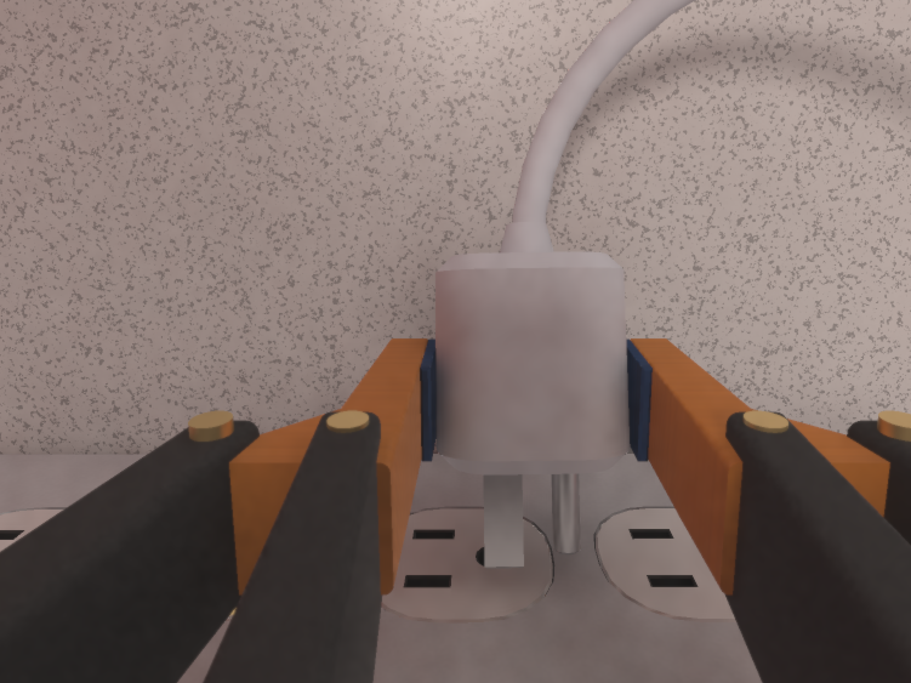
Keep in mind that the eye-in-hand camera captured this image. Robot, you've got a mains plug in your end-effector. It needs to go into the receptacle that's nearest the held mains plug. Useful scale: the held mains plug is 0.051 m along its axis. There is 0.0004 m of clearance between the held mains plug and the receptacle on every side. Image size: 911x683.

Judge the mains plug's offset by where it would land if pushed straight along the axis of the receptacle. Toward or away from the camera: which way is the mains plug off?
Toward the camera

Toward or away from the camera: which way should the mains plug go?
Away from the camera

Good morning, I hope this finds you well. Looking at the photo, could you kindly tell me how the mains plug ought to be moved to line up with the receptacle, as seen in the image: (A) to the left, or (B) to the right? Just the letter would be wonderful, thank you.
A

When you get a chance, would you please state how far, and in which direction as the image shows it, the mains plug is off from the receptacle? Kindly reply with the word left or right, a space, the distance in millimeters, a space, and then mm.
right 13 mm

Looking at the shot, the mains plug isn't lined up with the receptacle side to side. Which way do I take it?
Left

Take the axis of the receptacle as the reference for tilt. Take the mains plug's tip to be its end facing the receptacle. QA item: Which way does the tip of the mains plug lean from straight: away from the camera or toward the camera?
The tip leans 14° toward the camera.

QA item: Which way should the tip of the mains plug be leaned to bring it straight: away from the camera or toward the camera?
The tip should be leaned 14° away from the camera.

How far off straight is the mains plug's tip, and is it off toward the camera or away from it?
14°, toward the camera
